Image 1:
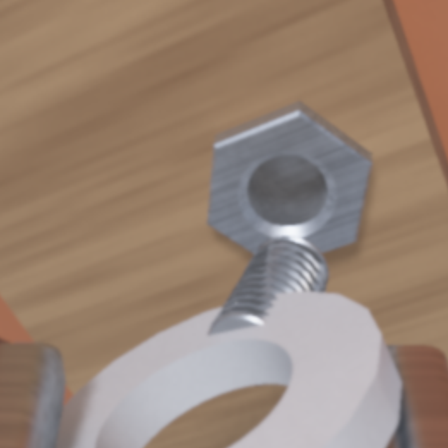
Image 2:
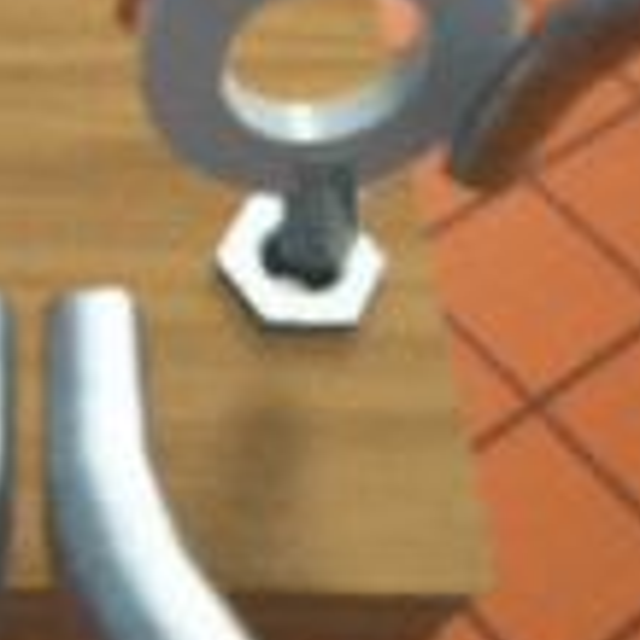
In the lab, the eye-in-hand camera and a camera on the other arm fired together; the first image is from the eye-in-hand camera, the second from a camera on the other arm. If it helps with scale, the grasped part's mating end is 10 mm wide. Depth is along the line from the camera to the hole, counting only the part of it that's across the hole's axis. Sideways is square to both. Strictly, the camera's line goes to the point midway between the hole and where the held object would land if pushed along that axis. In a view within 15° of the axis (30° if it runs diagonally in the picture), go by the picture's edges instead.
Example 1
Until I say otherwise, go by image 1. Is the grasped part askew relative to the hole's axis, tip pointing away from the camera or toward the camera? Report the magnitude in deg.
1° away

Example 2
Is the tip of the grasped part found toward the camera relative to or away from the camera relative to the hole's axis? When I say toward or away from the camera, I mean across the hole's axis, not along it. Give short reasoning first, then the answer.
Image 1: tip at (292, 268), hole at (287, 196)
Image 2: tip at (319, 240), hole at (301, 257)
Let g be the gap along the axis, d the offset away from image 1's camera, and s the offset to the right in image 1
s ≈ 1.2 mm
In image 1 it looks 8.7 mm out along the axis: 0.49 g + 0.87 d - 0.01 s = 8.7
In image 2 it looks 2.8 mm out along the axis: 0.62 g - 0.79 d = 2.8
Solving: g = 10.1 mm, d = 4.3 mm
Answer: Away
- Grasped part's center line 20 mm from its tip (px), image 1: (240, 362)
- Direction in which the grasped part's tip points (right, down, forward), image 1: [0.33, -0.60, 0.73]
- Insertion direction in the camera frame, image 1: [0.08, -0.65, 0.76]
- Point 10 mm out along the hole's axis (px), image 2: (321, 212)
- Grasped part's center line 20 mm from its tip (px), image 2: (320, 122)
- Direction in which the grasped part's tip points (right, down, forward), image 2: [0.15, 0.61, 0.78]
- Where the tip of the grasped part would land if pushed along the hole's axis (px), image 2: (299, 285)
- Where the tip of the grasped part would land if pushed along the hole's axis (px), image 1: (294, 226)

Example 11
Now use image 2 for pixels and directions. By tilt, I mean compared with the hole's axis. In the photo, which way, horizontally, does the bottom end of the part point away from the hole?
Right

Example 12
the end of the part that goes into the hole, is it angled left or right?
right
